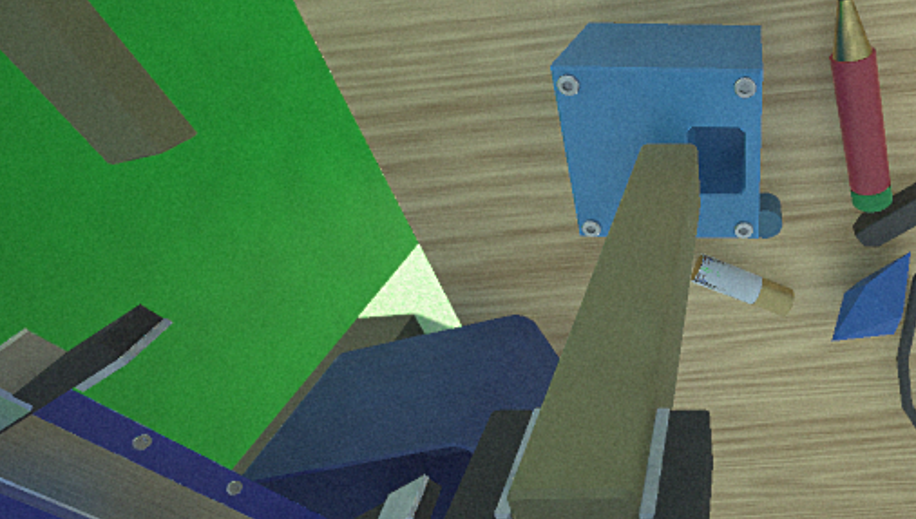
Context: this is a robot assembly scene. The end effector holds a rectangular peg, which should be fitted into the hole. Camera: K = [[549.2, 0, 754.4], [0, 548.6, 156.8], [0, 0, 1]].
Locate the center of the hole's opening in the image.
(716, 162)

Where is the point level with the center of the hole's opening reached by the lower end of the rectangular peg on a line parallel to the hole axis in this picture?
(674, 166)

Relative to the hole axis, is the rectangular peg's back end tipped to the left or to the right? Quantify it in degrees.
0°

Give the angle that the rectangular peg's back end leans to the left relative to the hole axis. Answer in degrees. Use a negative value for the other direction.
0

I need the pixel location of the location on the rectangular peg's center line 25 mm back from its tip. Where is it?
(661, 219)

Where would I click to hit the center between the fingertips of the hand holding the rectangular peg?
(608, 432)

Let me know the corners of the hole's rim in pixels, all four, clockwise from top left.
(686, 127), (744, 128), (743, 194), (689, 194)

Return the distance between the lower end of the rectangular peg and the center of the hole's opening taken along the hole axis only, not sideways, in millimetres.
7.1

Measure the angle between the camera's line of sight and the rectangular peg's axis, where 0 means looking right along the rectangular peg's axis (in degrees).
30

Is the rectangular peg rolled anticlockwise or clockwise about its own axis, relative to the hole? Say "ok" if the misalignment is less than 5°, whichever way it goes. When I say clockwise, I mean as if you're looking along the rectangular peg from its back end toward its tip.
ok

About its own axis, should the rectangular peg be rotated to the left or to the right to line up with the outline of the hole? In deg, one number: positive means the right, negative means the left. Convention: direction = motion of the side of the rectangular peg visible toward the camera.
1

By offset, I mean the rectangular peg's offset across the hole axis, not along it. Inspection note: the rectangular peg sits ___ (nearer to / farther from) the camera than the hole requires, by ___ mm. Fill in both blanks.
Farther from, 4.3 mm

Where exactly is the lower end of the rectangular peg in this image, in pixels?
(671, 177)

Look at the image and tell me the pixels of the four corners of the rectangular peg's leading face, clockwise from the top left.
(643, 145), (694, 145), (698, 207), (649, 207)

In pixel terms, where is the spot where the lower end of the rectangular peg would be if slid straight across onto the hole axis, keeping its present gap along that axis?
(714, 173)

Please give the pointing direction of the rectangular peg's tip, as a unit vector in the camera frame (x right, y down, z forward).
[-0.02, -0.46, 0.89]

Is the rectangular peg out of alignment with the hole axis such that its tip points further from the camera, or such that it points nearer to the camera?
Further

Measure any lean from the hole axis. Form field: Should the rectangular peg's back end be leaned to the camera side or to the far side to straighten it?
The back end should be leaned 3° to the far side.

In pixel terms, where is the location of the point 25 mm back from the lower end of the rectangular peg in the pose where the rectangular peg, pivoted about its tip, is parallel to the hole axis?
(660, 223)
